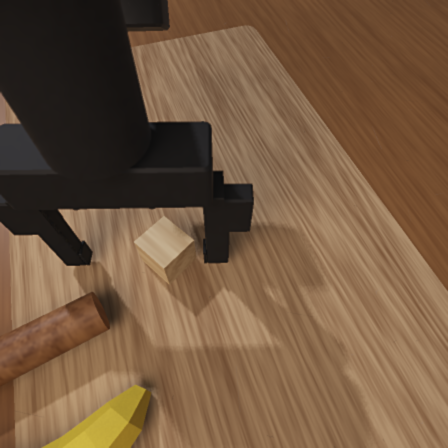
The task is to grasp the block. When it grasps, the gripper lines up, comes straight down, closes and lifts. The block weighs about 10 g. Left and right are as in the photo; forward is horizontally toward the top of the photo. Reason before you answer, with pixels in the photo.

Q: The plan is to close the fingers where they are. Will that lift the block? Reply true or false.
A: Open fingertips: (91, 258) and (204, 256)
Their height above the table: 5 mm
Way in: clear.
The fingers overlap it by 20 mm from their tips.
Width at the pads: 36 mm
Once gripped, the pads press on it head-on.
Weight: about 10 g
Center of mass: (166, 250), 1 mm horizontally from the middle of where it's gripped
The pads can hold that.
Answer: true
